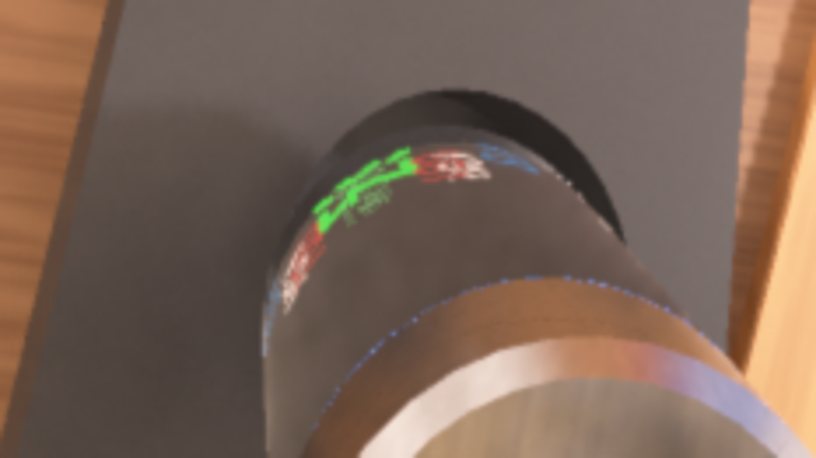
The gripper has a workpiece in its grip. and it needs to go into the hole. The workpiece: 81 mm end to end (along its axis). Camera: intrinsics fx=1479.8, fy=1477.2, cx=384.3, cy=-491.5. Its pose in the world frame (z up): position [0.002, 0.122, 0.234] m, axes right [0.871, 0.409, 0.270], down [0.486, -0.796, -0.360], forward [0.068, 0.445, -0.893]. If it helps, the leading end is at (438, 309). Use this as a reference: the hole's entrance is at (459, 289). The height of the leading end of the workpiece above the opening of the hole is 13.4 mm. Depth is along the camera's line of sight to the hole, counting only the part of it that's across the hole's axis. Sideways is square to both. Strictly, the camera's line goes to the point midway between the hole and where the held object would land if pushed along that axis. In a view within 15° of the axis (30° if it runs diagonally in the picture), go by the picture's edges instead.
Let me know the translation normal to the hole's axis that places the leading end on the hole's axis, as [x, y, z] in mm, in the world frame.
[6.1, 3.6, 0.0]
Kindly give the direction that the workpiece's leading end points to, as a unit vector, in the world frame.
[0.08, 0.23, -0.97]
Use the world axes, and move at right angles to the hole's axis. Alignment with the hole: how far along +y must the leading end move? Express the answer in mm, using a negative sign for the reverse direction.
+3.6
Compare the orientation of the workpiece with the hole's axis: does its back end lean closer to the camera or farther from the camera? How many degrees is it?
6° closer
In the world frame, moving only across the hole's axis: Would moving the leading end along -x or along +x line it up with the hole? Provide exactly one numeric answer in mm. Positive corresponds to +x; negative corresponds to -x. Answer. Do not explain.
+6.1
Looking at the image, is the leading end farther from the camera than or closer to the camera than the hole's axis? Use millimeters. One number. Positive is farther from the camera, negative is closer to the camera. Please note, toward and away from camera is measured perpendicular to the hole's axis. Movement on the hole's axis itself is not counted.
-6.4
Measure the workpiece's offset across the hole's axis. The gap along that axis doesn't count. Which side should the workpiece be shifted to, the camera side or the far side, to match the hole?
The far side, 6.4 mm.
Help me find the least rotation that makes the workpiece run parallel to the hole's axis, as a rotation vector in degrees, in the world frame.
[-13, 5, 0]
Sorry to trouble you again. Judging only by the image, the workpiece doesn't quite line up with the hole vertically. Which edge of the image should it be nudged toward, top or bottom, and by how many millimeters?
Top, 2.9 mm
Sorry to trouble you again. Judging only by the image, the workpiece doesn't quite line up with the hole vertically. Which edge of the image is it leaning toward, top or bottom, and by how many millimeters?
Bottom, 2.9 mm
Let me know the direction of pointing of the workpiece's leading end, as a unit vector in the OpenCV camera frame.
[-0.10, 0.21, 0.97]
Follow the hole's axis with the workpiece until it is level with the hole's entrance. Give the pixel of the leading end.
(407, 296)
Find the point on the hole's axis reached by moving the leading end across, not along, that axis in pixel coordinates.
(493, 302)
